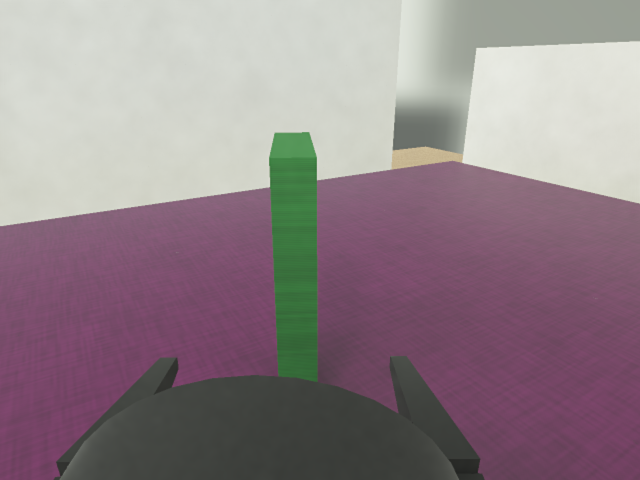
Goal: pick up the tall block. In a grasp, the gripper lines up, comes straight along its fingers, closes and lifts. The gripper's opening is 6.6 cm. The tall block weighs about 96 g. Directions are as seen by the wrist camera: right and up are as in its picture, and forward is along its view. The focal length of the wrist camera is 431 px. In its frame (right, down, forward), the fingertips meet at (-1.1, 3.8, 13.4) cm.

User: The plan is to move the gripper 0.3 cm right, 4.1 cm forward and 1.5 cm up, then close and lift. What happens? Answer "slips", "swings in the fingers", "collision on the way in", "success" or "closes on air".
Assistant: success

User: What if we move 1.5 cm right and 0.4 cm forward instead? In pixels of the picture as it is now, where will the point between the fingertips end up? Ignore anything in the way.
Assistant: (332, 358)

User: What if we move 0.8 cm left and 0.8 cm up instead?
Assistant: (259, 336)
